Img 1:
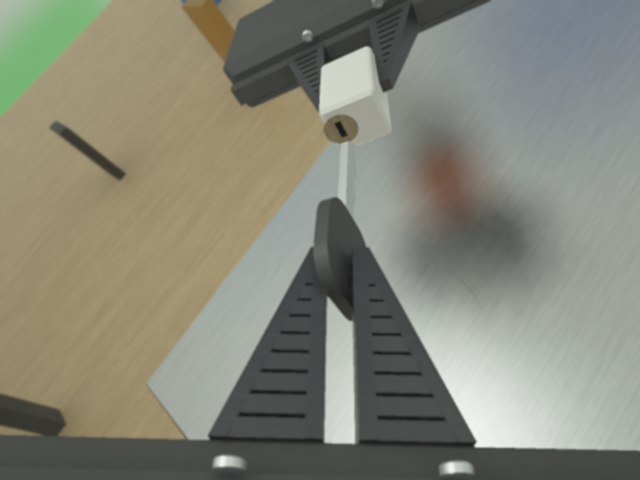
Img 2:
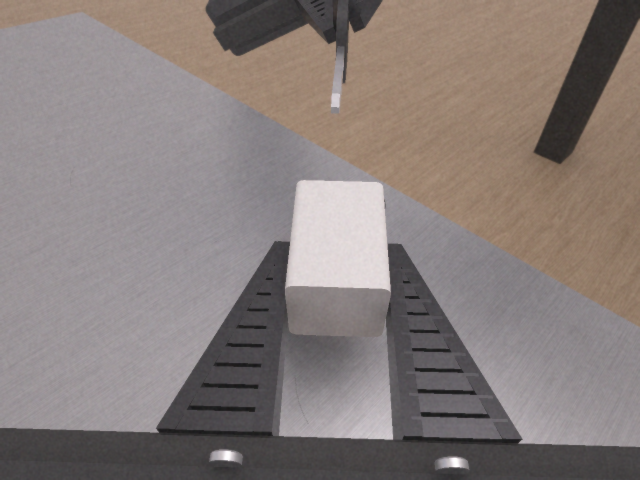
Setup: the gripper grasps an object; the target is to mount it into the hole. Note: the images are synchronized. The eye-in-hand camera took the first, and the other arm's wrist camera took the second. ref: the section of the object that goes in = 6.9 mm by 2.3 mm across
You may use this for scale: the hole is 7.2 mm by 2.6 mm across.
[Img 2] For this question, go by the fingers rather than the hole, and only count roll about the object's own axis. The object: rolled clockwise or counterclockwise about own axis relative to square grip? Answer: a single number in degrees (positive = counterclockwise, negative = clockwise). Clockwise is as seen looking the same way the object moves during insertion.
+25
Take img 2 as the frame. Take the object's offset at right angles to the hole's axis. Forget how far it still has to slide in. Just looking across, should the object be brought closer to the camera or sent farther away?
farther away
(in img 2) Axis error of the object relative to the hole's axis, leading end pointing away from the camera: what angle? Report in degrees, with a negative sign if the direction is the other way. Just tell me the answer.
0
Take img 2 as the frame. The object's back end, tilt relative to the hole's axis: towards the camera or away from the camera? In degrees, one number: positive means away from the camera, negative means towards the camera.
0
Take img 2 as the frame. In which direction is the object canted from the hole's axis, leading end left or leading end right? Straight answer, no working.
left
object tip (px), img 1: (349, 144)
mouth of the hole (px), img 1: (341, 129)
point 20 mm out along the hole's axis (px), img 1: (341, 164)
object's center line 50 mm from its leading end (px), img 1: (344, 278)
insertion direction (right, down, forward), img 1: [0.03, -0.75, 0.66]
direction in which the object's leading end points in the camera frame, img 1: [0.06, -0.76, 0.64]
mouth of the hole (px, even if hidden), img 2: (361, 206)
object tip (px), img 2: (335, 110)
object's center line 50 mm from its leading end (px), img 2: (343, 29)
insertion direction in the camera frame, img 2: [-0.04, 0.76, -0.65]
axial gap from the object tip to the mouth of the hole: 27.0 mm
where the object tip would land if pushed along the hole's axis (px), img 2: (332, 173)
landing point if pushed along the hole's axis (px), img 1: (348, 97)
